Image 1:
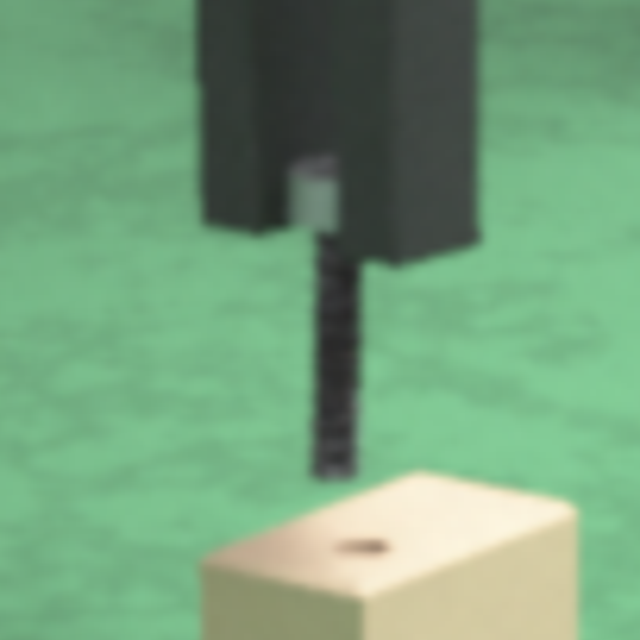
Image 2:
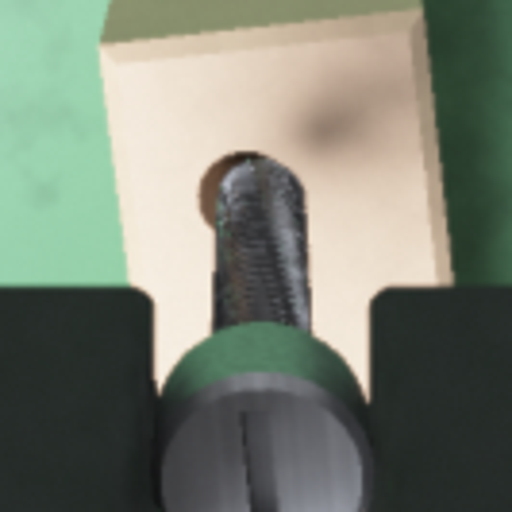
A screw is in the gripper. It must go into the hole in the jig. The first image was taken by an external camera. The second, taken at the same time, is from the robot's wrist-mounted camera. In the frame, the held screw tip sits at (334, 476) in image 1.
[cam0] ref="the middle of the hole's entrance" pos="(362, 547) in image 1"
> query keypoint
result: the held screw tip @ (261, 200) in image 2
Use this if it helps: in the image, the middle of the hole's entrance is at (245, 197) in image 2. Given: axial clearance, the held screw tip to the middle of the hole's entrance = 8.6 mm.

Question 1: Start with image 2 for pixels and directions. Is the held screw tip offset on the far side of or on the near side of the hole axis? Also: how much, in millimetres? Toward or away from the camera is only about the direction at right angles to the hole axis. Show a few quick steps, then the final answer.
Image 2: tip at (261, 200), hole at (245, 197)
Image 1: tip at (334, 476), hole at (362, 547)
Let g be the gap along the axis, d the offset away from image 2's camera, and s the offset to the right in image 2
s ≈ 1.1 mm
In image 2 it looks 0.1 mm out along the axis: 0.36 g + 0.93 d - 0.01 s = 0.1
In image 1 it looks 7.8 mm out along the axis: 0.96 g + 0.2 d + 0.2 s = 7.8
Solving: g = 8.6 mm, d = -3.2 mm
So: near side, 3.2 mm
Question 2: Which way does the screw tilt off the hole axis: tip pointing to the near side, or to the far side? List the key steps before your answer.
If it were straight, the screw would be seen about 21° from end-on
It's seen about 24° from end-on
Its rear end leans 24 - 21 = 3° to the far side, so its tip points to the near side
So: near side
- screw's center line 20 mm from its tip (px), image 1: (337, 299)
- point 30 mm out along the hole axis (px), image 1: (359, 284)
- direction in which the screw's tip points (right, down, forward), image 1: [-0.04, 0.96, 0.26]
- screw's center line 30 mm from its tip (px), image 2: (261, 434)
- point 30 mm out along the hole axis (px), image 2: (241, 391)
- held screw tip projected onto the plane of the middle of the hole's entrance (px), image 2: (261, 154)
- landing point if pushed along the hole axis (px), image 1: (335, 551)
